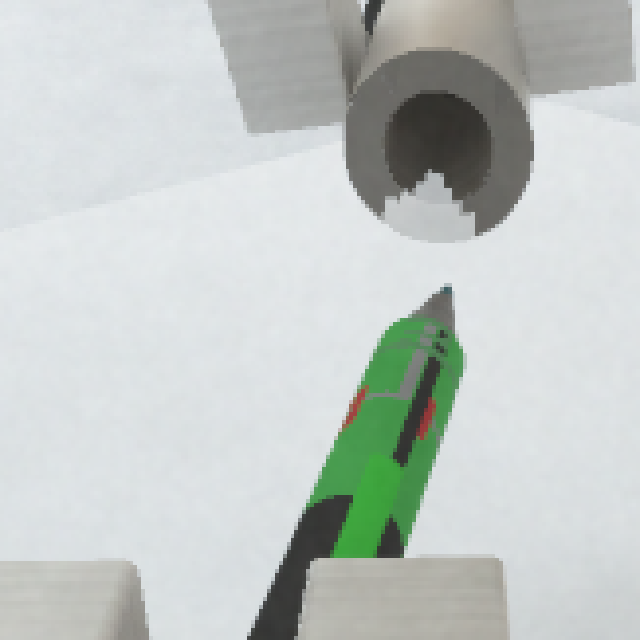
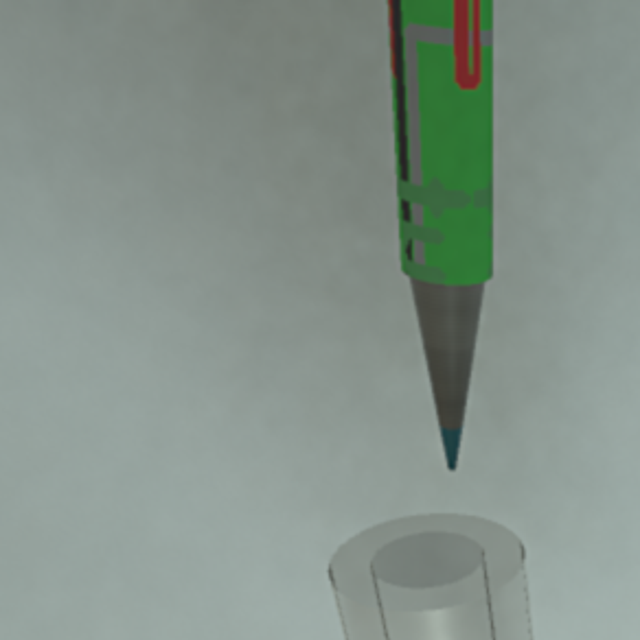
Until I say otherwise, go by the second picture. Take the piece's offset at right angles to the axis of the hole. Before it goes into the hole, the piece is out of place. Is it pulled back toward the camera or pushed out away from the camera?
Pushed out

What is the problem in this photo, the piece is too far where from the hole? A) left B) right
B

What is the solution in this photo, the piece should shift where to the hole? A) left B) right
A

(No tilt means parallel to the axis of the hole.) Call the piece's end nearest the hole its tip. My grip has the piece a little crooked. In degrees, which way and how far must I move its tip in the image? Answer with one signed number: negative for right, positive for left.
-6°

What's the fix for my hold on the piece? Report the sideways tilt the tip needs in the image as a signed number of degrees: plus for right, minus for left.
6°

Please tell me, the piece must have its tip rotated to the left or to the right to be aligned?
To the right.
